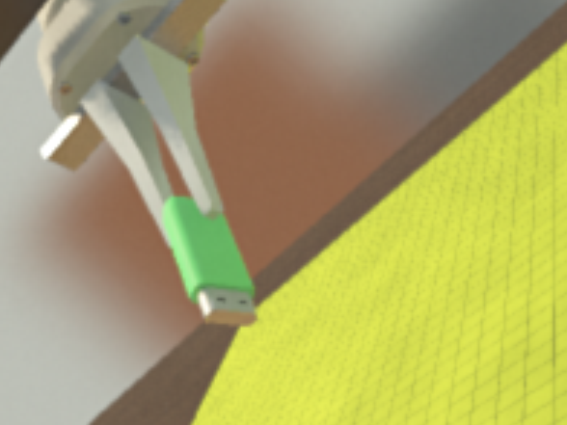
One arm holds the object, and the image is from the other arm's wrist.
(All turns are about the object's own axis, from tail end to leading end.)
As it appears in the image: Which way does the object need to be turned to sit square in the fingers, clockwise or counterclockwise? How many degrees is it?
Clockwise, 18 degrees
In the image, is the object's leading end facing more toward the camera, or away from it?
Toward
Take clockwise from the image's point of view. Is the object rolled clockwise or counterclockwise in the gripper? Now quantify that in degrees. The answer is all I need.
Counterclockwise, 18 degrees
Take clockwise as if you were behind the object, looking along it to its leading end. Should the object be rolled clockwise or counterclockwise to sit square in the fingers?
Counterclockwise
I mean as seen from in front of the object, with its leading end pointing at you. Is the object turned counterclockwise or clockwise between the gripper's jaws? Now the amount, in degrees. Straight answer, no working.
Counterclockwise, 18 degrees
